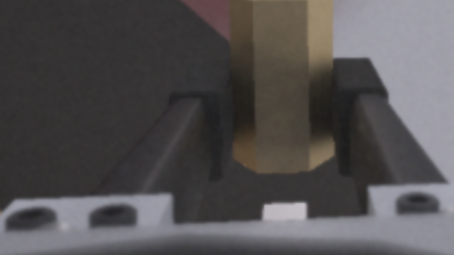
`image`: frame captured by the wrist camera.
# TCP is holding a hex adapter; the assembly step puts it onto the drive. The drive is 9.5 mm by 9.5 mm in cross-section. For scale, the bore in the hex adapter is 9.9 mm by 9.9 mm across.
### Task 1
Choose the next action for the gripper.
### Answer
It's lined up and straight, so slide it straight on.
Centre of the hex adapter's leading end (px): (284, 158)
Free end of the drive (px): (284, 211)
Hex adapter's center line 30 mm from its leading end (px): (281, 24)
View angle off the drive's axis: 68 degrees
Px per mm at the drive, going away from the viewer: 1.7
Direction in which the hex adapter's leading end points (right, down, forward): [0.00, 0.99, 0.15]
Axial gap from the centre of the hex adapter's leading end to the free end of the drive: 12 mm
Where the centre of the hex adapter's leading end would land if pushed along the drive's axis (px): (285, 211)
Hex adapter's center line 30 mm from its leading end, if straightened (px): (281, 24)
